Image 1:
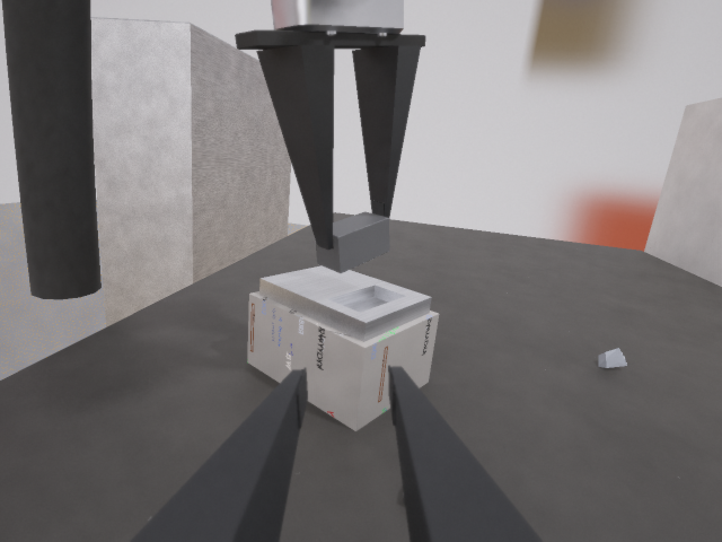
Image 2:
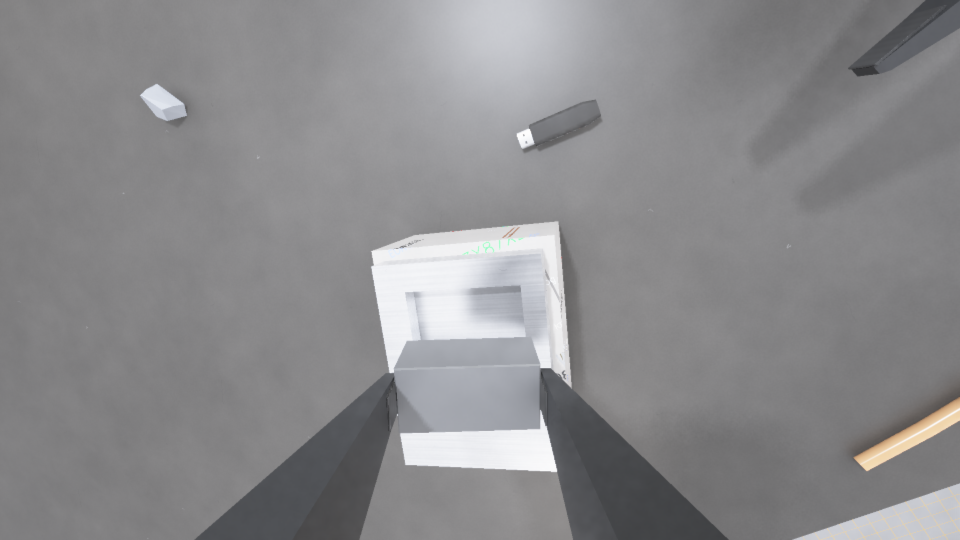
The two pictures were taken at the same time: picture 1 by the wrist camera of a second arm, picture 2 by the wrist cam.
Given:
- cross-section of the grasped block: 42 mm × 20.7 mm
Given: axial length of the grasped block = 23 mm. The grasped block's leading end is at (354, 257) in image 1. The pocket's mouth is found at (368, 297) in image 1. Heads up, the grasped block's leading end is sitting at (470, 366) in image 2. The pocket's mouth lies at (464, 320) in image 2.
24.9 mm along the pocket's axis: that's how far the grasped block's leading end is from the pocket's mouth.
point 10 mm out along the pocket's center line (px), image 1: (369, 282)
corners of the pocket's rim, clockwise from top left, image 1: (326, 299), (374, 285), (406, 295), (359, 312)
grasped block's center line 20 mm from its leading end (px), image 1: (352, 227)
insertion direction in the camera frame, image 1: [-0.10, 0.96, 0.26]
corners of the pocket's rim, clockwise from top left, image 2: (404, 292), (520, 285), (527, 349), (414, 352)
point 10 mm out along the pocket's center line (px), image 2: (458, 329)
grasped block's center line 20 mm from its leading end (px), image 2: (468, 395)
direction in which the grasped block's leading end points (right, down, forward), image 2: [0.00, -0.20, 0.98]
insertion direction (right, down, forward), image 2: [0.21, -0.22, 0.95]
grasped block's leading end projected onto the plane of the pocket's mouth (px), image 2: (484, 339)
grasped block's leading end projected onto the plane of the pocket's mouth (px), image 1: (350, 295)

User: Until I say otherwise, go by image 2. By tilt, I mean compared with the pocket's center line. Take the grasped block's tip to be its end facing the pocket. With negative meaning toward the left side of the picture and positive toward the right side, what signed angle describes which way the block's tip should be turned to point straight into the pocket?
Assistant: +12°

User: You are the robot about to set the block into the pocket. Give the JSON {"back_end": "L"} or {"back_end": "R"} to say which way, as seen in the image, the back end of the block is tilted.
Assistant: {"back_end": "R"}

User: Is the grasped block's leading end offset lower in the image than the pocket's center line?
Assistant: yes

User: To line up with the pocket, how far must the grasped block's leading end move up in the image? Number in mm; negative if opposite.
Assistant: 7.4

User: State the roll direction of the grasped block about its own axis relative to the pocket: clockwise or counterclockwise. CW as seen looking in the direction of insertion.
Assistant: clockwise
